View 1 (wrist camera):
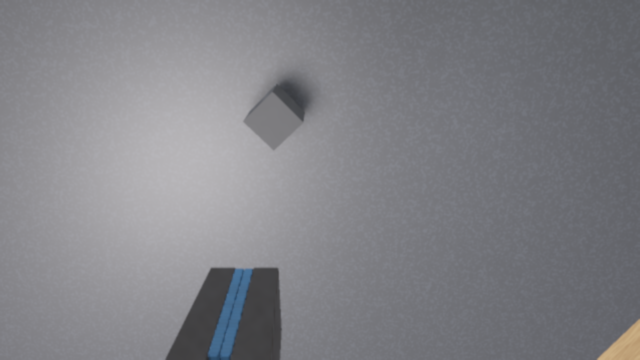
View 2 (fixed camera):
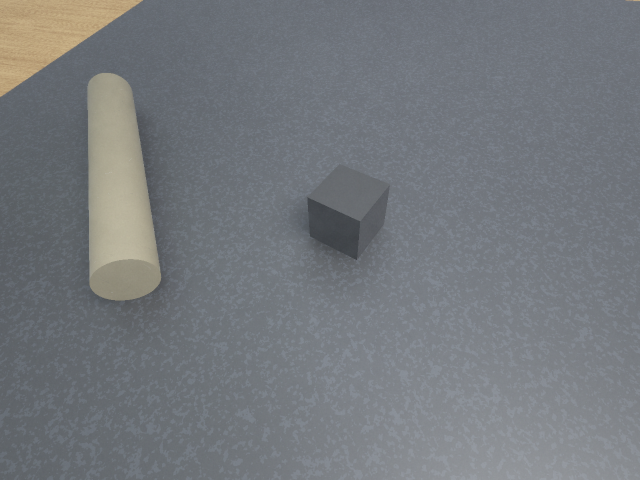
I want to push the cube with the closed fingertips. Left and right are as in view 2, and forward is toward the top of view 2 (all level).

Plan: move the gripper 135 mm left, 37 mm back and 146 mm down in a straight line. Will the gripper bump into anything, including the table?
No
